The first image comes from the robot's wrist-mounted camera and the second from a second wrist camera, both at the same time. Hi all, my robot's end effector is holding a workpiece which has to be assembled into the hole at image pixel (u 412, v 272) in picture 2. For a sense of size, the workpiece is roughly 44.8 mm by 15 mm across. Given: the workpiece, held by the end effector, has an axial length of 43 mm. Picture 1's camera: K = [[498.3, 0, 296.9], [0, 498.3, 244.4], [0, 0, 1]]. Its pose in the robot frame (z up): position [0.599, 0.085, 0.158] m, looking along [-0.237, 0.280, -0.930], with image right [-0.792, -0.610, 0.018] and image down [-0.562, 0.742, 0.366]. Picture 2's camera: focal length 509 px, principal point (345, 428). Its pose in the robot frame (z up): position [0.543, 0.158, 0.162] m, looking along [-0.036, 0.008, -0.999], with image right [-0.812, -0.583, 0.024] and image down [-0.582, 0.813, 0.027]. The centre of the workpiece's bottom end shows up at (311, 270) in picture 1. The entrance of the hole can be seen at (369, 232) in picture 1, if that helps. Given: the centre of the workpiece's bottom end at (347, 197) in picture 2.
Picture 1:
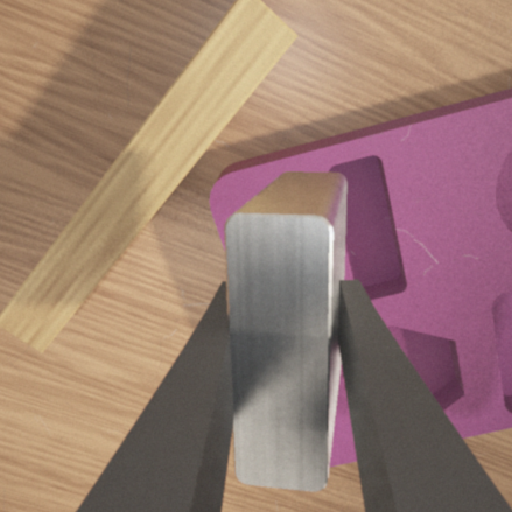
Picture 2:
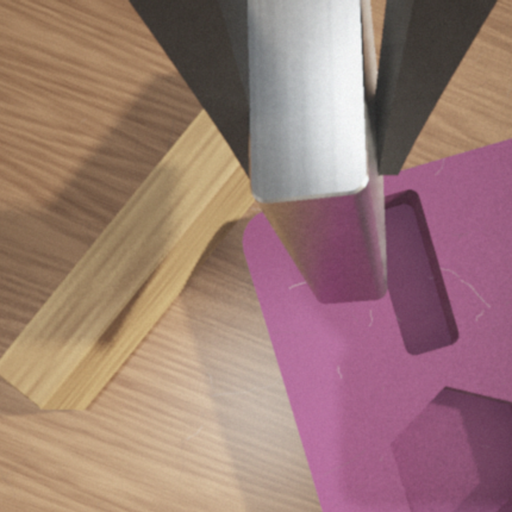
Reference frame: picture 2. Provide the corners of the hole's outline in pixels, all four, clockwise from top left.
(362, 202), (416, 186), (461, 341), (407, 358)
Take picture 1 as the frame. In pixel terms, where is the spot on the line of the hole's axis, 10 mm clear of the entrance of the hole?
(374, 244)
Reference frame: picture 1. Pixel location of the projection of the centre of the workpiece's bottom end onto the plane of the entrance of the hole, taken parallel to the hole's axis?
(305, 216)
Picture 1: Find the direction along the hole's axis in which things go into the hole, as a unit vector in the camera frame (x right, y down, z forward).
[-0.02, -0.37, 0.93]
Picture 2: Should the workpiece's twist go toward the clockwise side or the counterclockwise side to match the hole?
counterclockwise
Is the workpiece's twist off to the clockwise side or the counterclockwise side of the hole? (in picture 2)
clockwise
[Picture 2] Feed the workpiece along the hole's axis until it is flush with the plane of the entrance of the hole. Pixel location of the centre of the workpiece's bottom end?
(343, 255)
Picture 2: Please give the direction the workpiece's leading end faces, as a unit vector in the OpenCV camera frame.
[0.14, 0.06, 0.99]
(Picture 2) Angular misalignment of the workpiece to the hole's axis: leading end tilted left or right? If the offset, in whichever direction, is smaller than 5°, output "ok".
right
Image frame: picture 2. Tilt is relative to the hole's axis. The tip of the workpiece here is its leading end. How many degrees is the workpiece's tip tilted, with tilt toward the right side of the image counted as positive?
10°
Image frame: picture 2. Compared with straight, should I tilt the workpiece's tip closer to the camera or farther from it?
Farther from the camera.
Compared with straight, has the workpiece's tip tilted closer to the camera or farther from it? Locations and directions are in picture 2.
Closer to the camera.
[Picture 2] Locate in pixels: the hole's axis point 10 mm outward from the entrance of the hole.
(418, 262)
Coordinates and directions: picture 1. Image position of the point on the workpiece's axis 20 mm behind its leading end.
(299, 304)
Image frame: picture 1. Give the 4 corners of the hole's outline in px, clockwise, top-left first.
(325, 167), (380, 152), (408, 291), (359, 303)
